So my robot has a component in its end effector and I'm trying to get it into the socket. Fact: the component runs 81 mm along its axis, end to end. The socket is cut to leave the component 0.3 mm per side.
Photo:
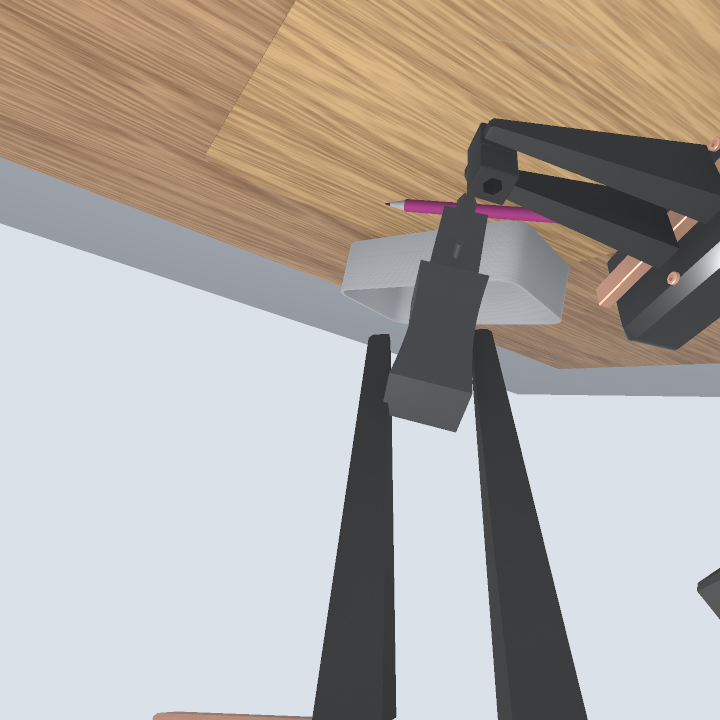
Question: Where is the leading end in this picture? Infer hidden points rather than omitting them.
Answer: [467, 201]
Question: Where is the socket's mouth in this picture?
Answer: [492, 186]
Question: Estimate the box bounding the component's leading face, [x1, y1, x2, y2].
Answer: [458, 192, 476, 209]
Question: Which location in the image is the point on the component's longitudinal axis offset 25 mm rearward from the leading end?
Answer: [457, 249]
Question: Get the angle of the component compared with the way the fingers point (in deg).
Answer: 15.8
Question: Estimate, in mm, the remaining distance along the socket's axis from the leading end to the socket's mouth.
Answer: 10.9 mm
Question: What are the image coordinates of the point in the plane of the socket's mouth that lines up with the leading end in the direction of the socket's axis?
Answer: [467, 179]
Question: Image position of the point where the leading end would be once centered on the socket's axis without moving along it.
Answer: [493, 208]
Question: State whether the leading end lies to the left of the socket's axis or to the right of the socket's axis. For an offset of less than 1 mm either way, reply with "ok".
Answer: left
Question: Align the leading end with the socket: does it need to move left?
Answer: no
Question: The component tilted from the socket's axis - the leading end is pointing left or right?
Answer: right
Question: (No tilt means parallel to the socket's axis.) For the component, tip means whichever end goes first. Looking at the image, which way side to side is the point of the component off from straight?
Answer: Right
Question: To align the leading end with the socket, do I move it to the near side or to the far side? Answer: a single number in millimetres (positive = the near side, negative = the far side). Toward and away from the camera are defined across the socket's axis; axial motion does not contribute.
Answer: -3.5
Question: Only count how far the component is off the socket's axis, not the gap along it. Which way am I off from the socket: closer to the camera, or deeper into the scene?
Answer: Closer to the camera.
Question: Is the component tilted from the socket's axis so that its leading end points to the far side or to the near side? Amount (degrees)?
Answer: 6.9° to the far side
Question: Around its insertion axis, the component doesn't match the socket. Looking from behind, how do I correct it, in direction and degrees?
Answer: Clockwise by 10.3°
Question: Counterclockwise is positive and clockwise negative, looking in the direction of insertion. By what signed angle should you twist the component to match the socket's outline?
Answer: -10.3°
